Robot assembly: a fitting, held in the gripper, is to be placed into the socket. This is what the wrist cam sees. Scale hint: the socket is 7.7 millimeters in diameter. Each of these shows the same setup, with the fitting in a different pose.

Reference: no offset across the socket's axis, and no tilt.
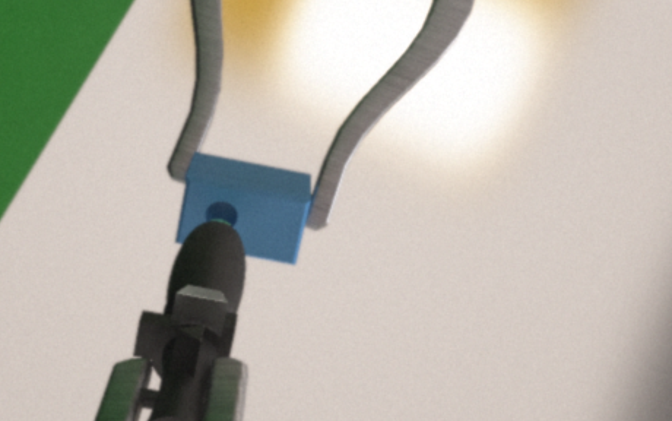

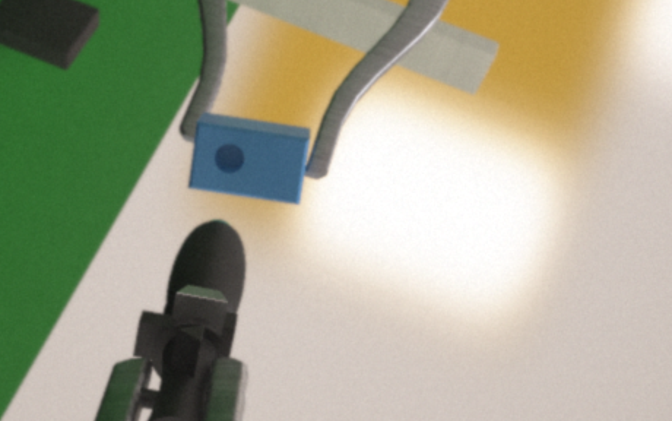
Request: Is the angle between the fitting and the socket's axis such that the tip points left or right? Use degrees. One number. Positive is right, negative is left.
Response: 0
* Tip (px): (217, 232)
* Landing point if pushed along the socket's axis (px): (230, 198)

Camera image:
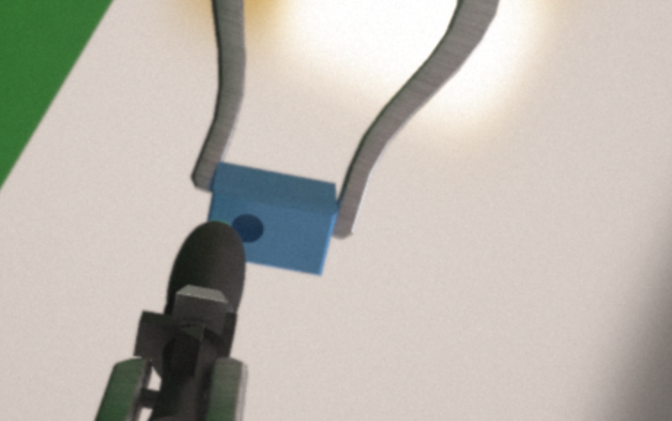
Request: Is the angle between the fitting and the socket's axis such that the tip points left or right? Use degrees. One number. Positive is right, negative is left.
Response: 0
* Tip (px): (217, 232)
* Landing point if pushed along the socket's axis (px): (220, 219)

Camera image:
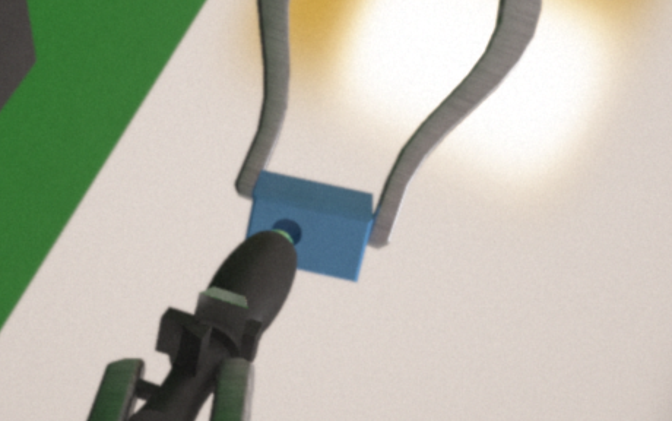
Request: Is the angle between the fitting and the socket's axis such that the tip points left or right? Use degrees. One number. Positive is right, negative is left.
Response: 9
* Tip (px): (278, 243)
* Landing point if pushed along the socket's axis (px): (284, 215)

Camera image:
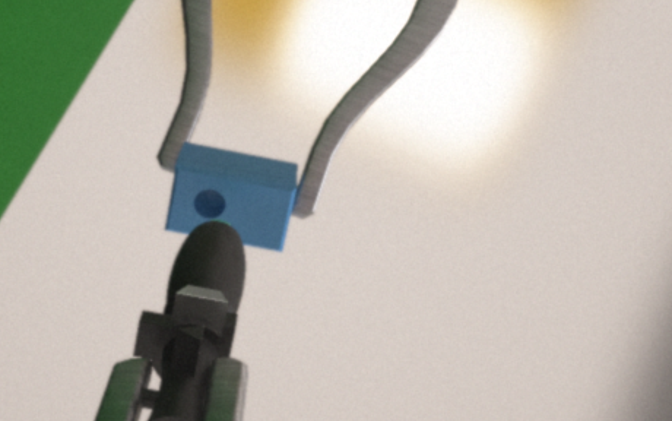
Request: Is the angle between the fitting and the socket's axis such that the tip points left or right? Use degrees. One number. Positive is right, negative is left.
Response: 0
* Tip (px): (217, 232)
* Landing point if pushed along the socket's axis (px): (223, 205)

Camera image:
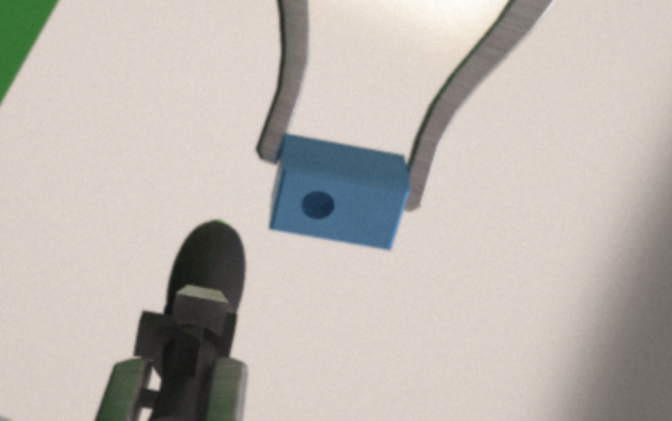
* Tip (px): (217, 232)
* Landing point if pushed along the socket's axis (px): (219, 221)

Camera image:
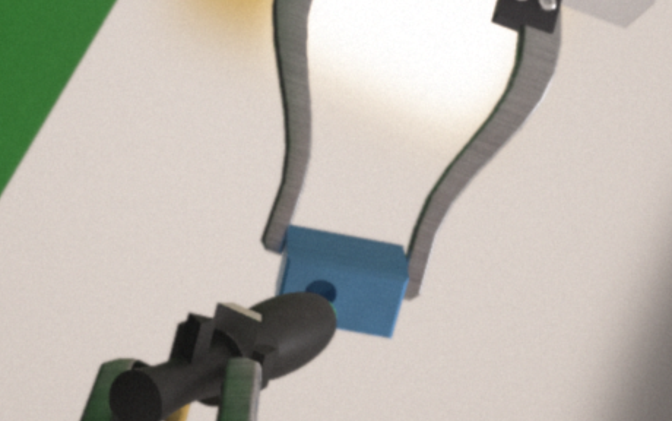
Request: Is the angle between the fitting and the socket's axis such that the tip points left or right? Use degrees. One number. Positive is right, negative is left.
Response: 24
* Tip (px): (322, 315)
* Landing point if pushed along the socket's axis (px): (322, 284)

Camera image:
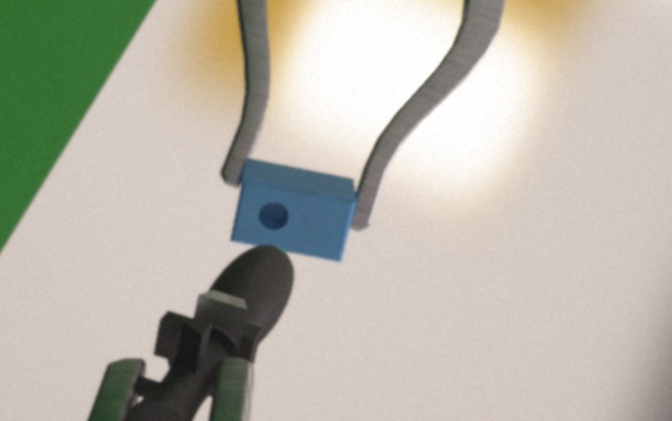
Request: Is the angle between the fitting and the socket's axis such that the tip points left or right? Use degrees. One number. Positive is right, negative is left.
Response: 13
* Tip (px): (274, 260)
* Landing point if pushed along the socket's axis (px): (279, 213)
